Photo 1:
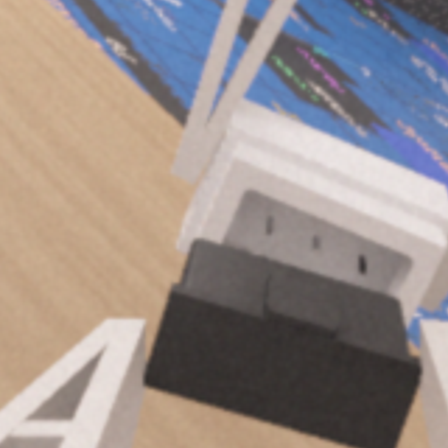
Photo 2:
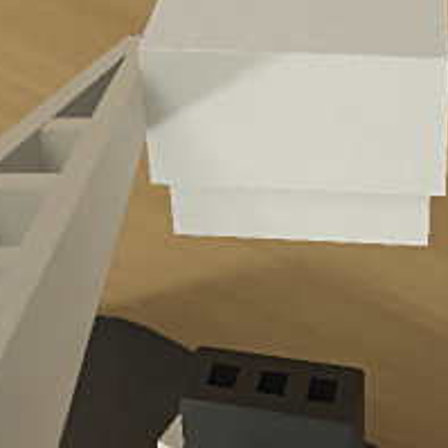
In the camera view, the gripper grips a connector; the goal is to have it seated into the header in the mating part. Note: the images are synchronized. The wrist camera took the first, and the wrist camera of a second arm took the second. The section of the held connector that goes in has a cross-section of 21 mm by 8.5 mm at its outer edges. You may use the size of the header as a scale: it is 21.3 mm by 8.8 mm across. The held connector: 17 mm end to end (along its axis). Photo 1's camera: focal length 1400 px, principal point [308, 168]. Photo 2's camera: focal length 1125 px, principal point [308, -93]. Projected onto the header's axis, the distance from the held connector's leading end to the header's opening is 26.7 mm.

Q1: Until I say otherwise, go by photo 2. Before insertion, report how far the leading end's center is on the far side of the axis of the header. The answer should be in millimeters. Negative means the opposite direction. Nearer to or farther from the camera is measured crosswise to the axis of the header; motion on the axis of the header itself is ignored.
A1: -2
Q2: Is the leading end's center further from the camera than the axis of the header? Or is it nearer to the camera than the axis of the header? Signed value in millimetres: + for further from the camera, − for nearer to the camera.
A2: -2
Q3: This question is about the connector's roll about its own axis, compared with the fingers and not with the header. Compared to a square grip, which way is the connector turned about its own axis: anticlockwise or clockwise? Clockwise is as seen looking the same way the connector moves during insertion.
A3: Clockwise
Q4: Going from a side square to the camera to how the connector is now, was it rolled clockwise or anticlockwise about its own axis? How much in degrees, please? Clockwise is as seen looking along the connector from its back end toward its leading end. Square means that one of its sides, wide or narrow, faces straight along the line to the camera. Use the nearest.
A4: Anticlockwise, 15 deg
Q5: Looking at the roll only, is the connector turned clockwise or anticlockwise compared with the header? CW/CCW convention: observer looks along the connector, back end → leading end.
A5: Anticlockwise
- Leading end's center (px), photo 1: [285, 306]
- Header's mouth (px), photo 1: [316, 256]
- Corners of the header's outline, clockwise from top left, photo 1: [246, 186], [416, 258], [384, 324], [216, 253]
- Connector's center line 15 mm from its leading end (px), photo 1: [283, 368]
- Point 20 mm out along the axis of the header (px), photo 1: [317, 318]
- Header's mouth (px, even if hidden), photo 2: [305, 195]
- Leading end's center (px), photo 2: [272, 382]
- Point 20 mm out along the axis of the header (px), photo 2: [309, 329]
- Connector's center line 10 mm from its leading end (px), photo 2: [275, 441]
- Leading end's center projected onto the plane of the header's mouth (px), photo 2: [264, 206]
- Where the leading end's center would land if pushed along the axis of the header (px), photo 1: [289, 224]
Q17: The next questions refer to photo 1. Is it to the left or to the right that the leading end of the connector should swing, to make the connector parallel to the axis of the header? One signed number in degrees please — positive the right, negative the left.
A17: 0
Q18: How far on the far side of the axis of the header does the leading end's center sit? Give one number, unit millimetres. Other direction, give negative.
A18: -4
